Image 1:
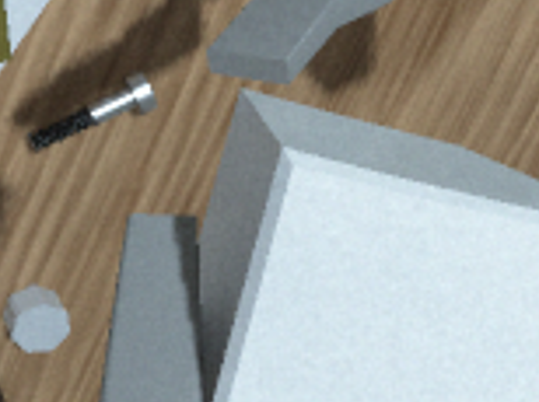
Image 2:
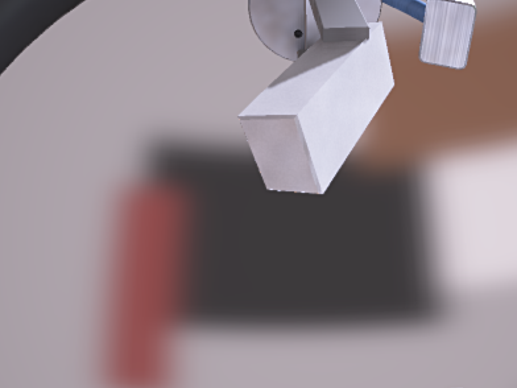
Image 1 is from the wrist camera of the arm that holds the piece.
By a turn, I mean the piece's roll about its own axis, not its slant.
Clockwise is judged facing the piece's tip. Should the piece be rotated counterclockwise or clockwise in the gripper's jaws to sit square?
Clockwise
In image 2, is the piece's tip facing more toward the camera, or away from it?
Toward
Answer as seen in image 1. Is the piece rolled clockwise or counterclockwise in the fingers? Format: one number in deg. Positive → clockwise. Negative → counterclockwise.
16
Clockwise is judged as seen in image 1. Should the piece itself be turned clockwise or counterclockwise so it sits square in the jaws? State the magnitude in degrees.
Counterclockwise, 16°
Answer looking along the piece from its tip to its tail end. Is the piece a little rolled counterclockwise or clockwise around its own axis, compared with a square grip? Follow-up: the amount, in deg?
Counterclockwise, 16°
